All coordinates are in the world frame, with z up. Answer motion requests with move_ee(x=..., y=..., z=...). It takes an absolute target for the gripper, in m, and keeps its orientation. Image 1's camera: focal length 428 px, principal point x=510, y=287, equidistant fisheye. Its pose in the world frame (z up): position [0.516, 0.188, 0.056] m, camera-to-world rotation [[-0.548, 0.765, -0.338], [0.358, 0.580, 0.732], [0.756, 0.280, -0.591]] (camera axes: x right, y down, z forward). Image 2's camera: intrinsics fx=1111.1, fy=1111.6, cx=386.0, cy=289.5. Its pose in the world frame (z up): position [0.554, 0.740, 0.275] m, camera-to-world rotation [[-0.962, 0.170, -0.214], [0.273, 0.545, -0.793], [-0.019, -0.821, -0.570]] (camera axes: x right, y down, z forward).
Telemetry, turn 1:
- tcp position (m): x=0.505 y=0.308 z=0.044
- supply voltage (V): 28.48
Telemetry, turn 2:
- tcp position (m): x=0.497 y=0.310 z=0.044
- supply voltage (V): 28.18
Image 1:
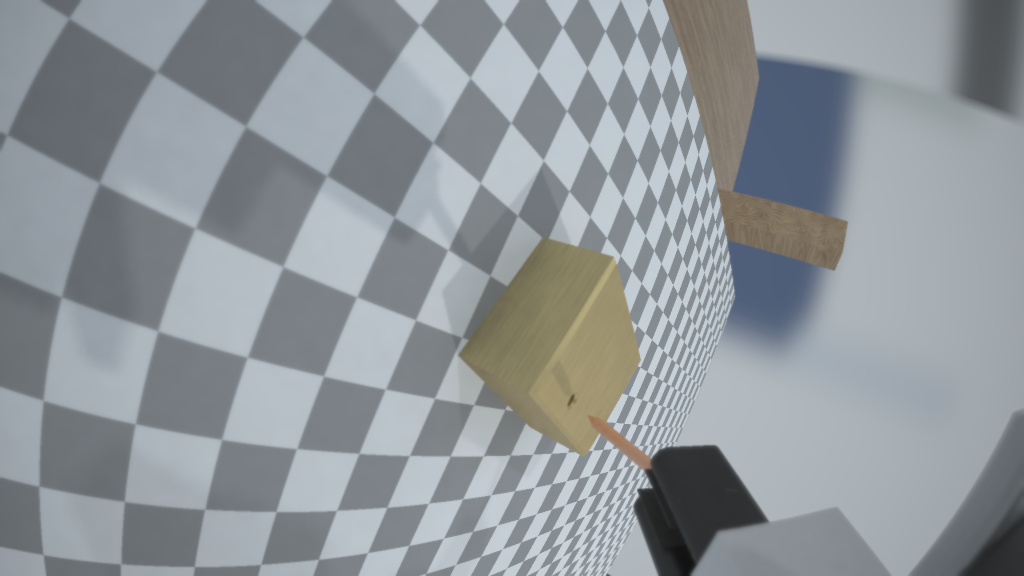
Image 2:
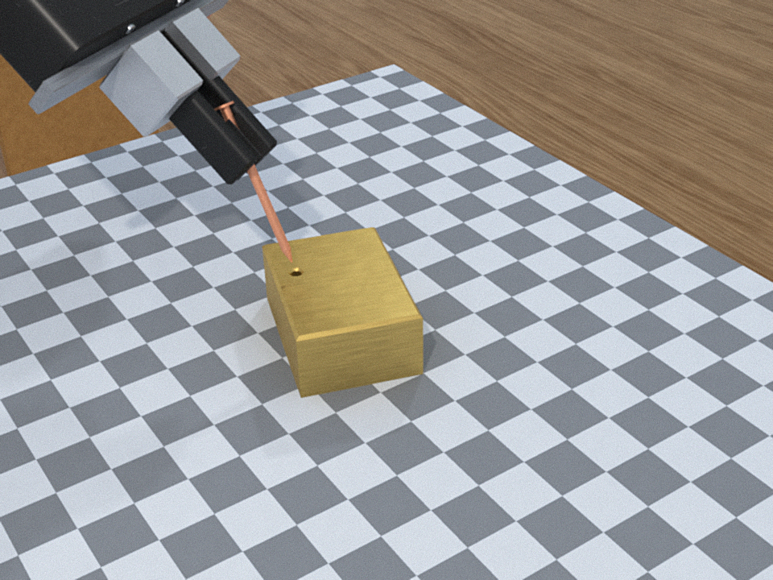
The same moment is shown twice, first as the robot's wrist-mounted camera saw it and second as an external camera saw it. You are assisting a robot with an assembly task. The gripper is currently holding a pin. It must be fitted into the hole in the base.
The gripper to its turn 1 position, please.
move_ee(x=0.505, y=0.308, z=0.044)
